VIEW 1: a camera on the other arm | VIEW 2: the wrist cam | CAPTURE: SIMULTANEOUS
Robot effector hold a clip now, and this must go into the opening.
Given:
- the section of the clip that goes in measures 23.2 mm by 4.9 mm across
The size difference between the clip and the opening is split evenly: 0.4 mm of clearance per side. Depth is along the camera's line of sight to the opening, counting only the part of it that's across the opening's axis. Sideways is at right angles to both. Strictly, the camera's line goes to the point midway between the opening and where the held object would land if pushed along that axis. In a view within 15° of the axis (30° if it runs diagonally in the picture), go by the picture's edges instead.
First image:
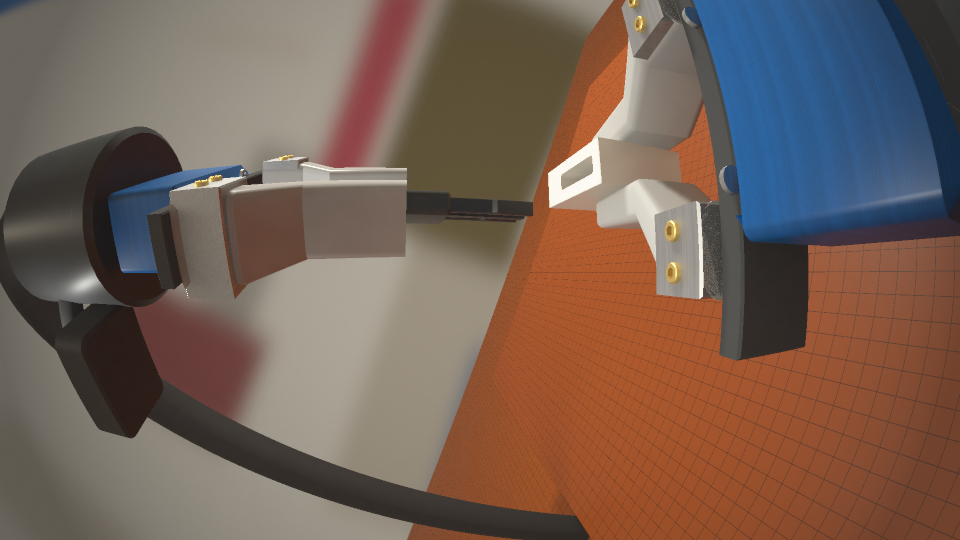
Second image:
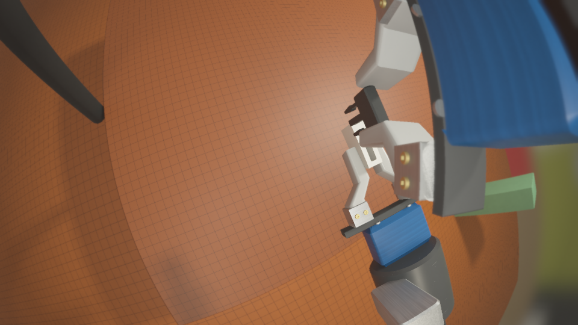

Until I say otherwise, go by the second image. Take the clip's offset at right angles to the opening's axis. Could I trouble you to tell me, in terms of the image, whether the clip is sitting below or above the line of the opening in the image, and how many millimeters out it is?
Above, 23.7 mm
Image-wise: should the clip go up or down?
Down
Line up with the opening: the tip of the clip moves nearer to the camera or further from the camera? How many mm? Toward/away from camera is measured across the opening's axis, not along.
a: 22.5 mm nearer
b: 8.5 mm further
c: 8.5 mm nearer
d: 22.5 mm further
b
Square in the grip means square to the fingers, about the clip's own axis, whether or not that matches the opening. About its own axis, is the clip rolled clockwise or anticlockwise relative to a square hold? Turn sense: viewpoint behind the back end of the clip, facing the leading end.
anticlockwise
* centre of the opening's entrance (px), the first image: [575, 174]
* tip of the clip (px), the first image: [523, 213]
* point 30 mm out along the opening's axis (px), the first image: [484, 167]
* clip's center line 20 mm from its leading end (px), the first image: [470, 210]
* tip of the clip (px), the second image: [351, 122]
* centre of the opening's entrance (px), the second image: [368, 147]
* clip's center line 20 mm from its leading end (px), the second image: [360, 117]
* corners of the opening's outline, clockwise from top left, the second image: [360, 135], [366, 132], [377, 159], [371, 161]
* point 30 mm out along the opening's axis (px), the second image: [384, 142]
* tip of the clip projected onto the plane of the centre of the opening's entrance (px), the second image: [348, 125]
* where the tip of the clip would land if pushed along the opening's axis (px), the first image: [550, 214]
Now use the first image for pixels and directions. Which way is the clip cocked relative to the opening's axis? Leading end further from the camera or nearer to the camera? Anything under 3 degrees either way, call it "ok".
ok
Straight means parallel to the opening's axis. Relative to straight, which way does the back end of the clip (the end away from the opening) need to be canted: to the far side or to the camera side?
Far side
